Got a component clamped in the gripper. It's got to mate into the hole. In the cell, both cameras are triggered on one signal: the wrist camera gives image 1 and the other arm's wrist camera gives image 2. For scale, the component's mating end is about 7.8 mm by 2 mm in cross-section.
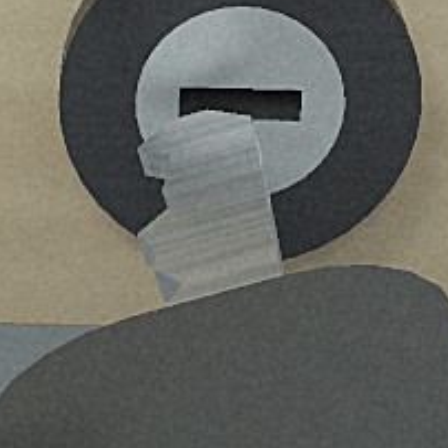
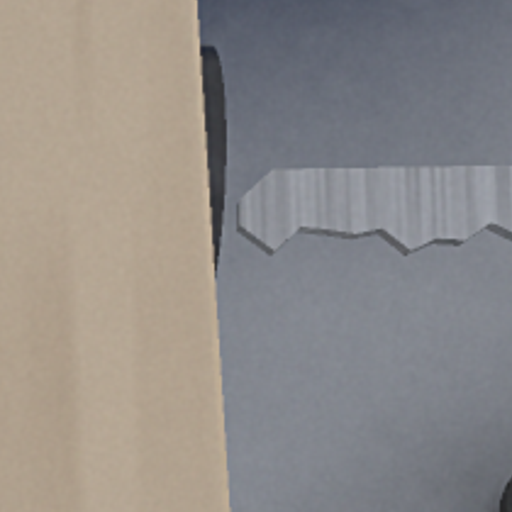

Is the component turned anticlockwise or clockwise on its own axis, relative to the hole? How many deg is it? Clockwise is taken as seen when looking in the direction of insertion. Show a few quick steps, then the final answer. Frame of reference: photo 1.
Across its tip, its midline runs from (176, 132) to (210, 123)
Matched to the hole, that would run from (175, 127) to (211, 128)
So it's rolled about 18° anticlockwise
So: 18° anticlockwise
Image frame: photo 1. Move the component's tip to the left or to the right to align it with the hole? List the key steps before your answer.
Tip at (193, 128), hole at (240, 103)
Gap along the axis ≈ 3.0 mm
Pushed straight in, it lands at (192, 109)
Its miss has a component of 48.1 px to the left
Scale that way ≈ 15.16 px/mm
Offset = 48.1 / 15.16 = 3.2 mm
So: right
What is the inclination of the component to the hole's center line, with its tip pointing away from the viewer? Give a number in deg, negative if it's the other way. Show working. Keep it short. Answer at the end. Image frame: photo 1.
If it were straight, the component would be seen about 24° from end-on
It's seen about 23° from end-on
Its rear end leans 24 - 23 = 1° toward the viewer, so its tip points away from the viewer
So: 1
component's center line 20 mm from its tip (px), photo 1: (209, 272)
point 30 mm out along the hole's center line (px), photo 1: (271, 343)
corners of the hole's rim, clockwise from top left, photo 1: (179, 86), (302, 89), (300, 121), (178, 117)
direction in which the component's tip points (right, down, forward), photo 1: [0.00, -0.27, 0.96]
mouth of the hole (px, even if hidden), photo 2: (203, 182)
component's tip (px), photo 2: (238, 215)
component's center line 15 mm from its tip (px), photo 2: (405, 212)
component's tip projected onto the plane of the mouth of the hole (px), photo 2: (204, 215)
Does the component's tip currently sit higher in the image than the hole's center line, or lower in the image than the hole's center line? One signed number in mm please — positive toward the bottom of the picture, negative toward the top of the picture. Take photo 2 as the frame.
2.8
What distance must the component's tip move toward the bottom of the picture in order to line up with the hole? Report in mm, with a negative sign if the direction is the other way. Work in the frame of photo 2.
-2.8
